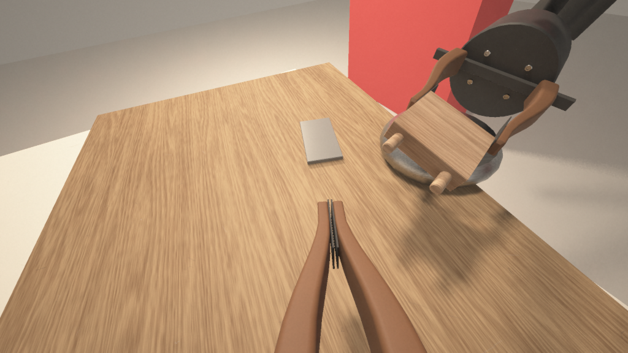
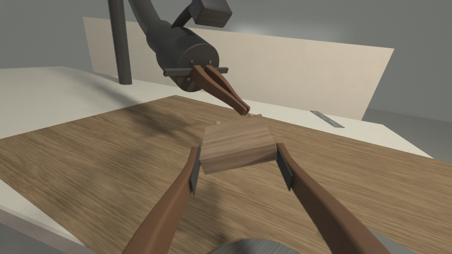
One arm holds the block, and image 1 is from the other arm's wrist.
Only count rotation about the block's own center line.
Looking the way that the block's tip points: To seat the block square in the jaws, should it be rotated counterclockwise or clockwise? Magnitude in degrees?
12° clockwise
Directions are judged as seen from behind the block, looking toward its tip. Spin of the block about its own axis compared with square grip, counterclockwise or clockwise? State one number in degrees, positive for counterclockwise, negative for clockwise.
12
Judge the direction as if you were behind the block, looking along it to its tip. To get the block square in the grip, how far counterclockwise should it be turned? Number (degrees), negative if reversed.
-12
